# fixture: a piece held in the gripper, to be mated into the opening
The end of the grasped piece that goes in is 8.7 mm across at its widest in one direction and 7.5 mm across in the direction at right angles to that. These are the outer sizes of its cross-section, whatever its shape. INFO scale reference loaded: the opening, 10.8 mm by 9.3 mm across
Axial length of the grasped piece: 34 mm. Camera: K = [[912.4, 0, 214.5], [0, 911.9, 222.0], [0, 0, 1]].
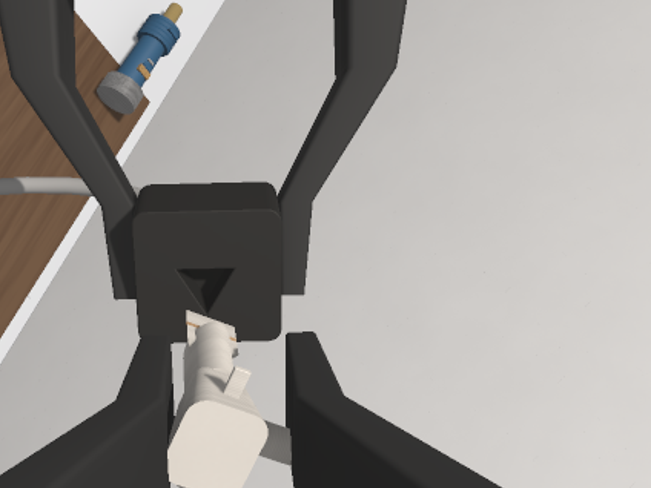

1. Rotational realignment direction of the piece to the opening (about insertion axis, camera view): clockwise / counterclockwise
counterclockwise
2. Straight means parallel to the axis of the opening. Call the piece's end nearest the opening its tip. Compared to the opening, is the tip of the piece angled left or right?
Left.
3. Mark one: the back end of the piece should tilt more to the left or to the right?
left
